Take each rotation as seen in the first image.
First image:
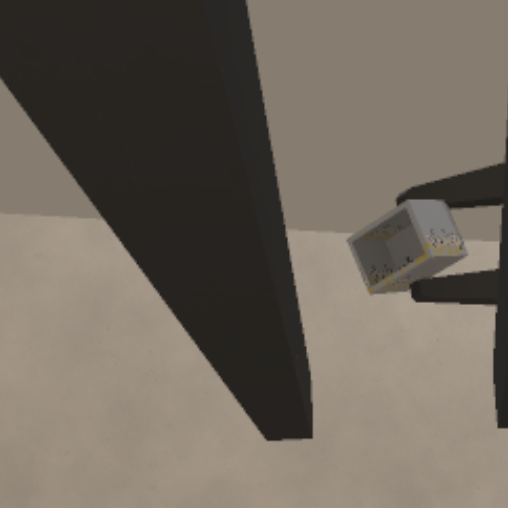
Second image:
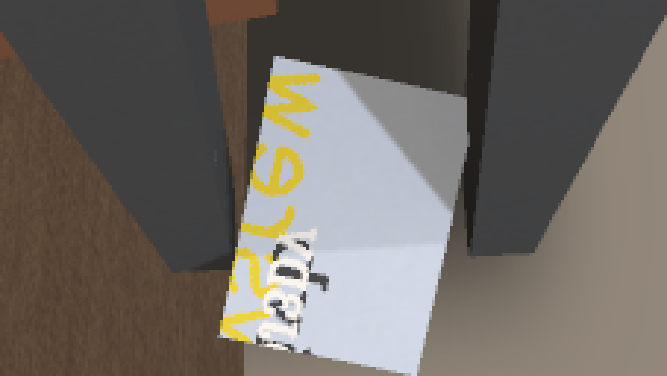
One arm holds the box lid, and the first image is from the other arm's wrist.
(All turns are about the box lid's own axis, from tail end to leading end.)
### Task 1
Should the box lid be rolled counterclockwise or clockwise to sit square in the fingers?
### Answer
clockwise
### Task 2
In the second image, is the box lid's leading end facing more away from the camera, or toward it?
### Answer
away
